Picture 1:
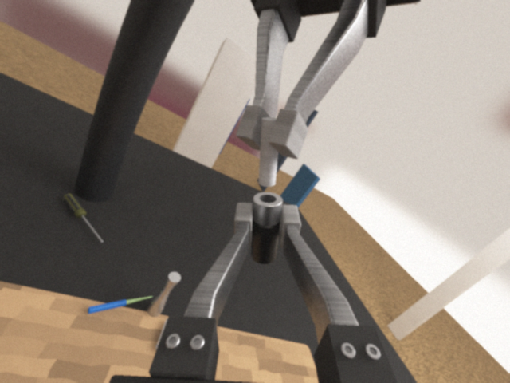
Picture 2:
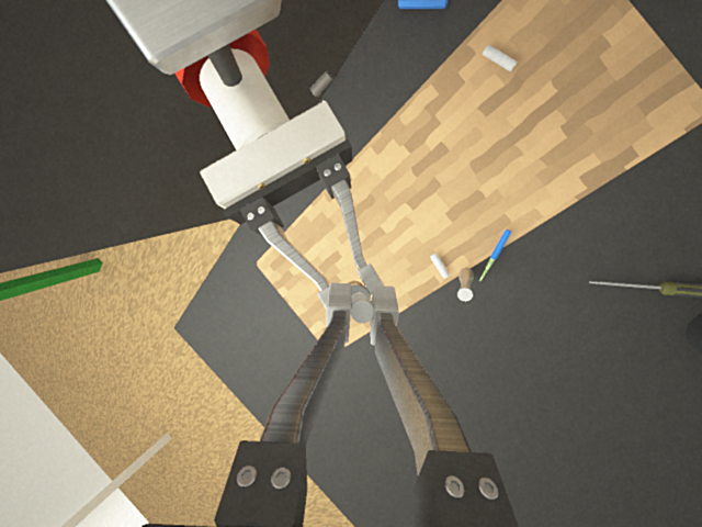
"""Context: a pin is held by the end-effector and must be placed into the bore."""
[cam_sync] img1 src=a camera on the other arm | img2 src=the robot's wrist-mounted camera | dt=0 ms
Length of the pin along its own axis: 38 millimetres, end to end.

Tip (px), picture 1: (266, 182)
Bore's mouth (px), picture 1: (267, 198)
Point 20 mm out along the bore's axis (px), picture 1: (270, 169)
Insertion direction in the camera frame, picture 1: [-0.04, 0.89, 0.46]
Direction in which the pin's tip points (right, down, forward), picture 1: [-0.04, 0.89, 0.46]
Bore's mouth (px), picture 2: (356, 300)
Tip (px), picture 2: (358, 301)
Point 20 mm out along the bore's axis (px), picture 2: (357, 304)
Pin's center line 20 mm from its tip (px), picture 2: (360, 306)
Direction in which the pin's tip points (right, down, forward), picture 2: [-0.01, 0.00, 1.00]
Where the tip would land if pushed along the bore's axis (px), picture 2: (358, 298)
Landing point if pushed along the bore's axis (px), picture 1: (265, 198)
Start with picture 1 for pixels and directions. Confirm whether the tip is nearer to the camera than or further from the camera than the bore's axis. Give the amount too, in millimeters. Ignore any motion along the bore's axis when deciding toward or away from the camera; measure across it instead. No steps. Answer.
Nearer, 0.2 mm
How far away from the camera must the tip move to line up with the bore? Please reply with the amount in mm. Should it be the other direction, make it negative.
0.2
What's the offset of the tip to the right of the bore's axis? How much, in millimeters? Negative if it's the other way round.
-1.5
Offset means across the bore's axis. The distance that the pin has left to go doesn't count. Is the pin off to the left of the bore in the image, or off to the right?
It's off to the left.
